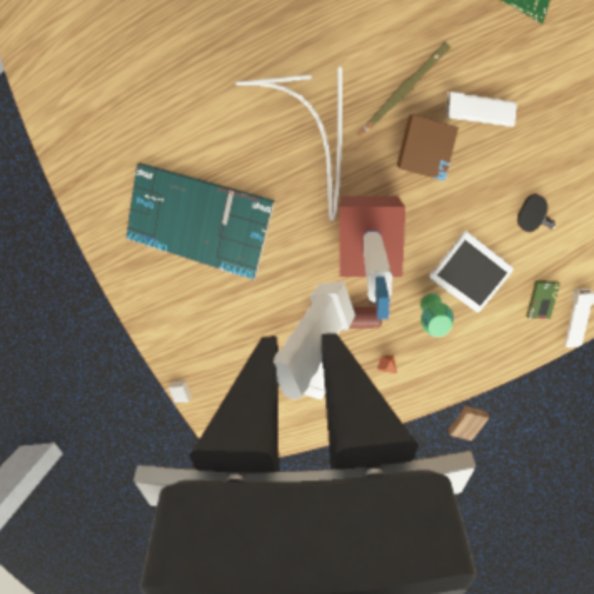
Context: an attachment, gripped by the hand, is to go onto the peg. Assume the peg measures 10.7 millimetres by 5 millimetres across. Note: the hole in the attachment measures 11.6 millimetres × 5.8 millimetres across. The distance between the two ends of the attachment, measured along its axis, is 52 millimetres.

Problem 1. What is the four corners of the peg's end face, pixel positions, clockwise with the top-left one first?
(379, 297), (390, 297), (388, 319), (377, 319)

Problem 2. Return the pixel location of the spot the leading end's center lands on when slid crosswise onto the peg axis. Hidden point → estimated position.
(384, 311)

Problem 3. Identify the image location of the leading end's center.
(336, 300)

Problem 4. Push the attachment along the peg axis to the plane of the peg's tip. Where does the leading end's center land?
(336, 297)

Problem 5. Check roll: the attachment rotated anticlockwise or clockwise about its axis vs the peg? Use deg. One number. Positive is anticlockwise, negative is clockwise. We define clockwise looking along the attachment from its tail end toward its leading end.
+16.7

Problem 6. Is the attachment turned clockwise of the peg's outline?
No.

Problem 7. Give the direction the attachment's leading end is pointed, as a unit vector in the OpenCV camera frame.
[0.42, -0.35, 0.83]

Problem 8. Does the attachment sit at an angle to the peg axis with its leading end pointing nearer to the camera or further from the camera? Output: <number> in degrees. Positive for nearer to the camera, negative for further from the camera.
+8.2

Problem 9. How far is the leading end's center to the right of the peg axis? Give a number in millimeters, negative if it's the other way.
-20.5

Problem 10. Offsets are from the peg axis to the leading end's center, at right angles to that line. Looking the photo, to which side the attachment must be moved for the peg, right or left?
Right

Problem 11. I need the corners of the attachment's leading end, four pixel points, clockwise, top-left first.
(317, 283), (343, 280), (355, 316), (330, 318)

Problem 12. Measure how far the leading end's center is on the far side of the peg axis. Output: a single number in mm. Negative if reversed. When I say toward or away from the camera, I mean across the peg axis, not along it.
-7.1

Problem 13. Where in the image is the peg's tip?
(384, 308)

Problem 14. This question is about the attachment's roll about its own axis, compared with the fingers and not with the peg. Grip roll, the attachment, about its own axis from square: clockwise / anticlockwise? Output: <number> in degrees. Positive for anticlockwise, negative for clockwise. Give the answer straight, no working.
+18.4
